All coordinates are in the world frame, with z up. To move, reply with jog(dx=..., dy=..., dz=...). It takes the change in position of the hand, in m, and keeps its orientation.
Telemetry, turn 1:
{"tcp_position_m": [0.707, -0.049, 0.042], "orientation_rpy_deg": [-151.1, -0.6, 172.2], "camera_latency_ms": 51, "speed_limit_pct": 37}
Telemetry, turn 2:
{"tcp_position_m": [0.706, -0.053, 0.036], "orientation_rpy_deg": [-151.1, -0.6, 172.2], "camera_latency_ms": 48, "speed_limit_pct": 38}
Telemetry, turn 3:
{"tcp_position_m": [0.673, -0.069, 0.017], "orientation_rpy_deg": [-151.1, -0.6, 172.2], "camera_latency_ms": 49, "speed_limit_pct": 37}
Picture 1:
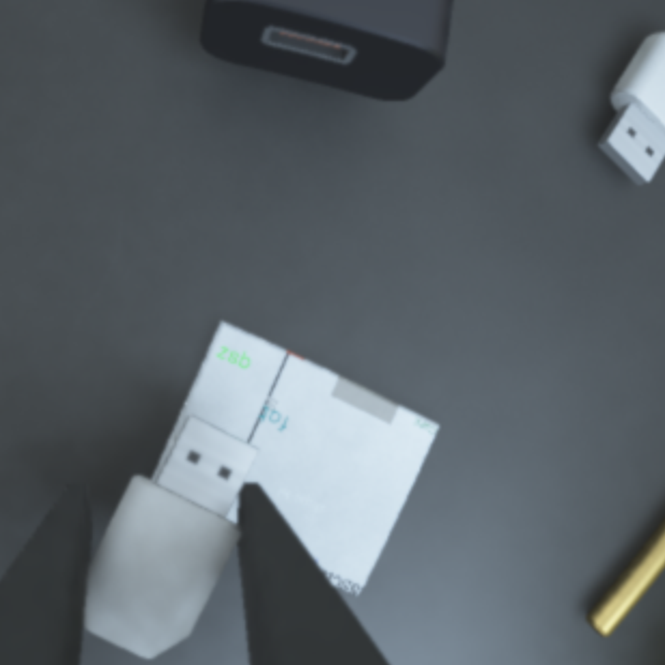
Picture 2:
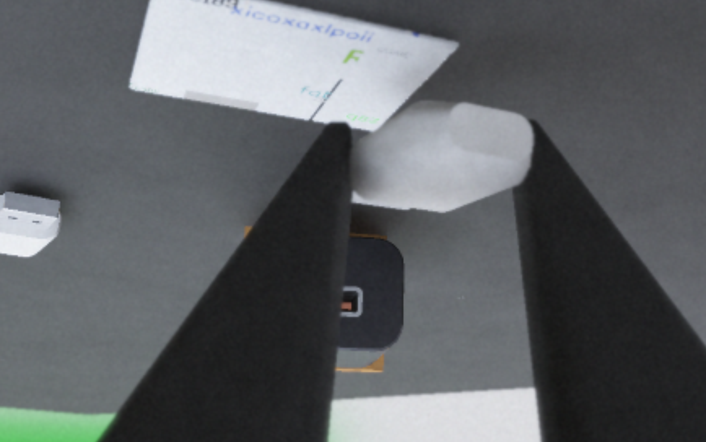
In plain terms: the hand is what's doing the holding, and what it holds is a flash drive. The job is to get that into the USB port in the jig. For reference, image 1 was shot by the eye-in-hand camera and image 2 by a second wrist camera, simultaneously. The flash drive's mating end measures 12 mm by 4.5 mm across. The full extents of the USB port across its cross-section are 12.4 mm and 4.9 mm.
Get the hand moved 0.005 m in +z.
jog(dx=0.000, dy=0.000, dz=0.005)

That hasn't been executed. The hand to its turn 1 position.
jog(dx=0.034, dy=0.020, dz=0.025)
